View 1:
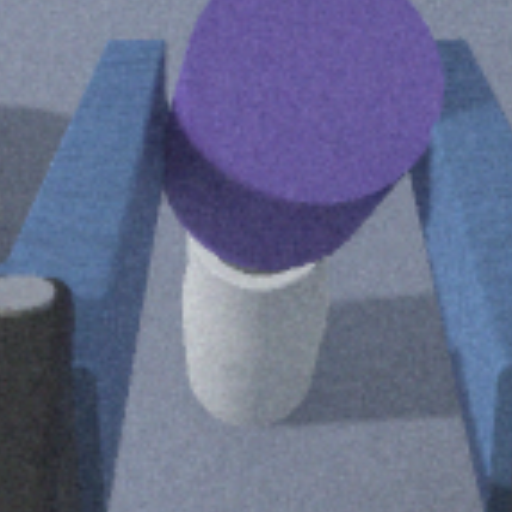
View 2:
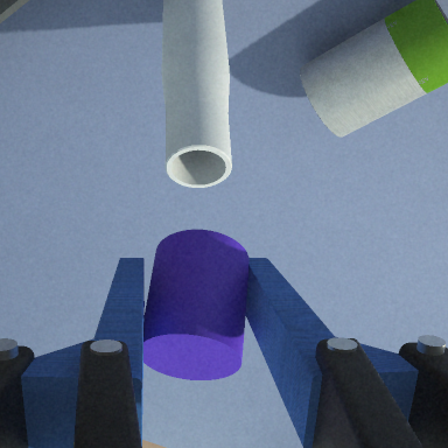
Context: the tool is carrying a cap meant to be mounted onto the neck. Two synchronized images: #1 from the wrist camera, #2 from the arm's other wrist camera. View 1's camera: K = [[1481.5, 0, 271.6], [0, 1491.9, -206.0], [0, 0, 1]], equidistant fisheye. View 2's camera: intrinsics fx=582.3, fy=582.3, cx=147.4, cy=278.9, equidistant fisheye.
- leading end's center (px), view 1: (269, 163)
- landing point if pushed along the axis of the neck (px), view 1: (261, 254)
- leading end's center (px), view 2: (202, 257)
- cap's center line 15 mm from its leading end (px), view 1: (293, 118)
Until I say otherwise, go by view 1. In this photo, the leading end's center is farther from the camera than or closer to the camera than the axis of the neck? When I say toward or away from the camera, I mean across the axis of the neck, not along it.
closer
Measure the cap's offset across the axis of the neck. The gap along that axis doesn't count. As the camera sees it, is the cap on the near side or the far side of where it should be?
the near side
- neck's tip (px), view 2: (198, 168)
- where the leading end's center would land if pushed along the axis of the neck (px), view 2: (199, 156)
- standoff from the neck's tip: 31.9 mm
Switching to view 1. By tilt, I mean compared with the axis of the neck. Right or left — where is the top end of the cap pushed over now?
It is pushed over to the right.
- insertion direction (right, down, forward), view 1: [-0.03, 0.57, 0.82]
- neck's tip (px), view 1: (261, 216)
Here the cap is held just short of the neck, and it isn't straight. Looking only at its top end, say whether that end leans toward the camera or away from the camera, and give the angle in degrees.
Toward the camera, 4°
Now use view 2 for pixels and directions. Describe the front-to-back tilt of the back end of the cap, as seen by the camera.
Leaning toward the camera
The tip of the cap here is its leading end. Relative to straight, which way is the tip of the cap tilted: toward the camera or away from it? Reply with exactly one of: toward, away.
away
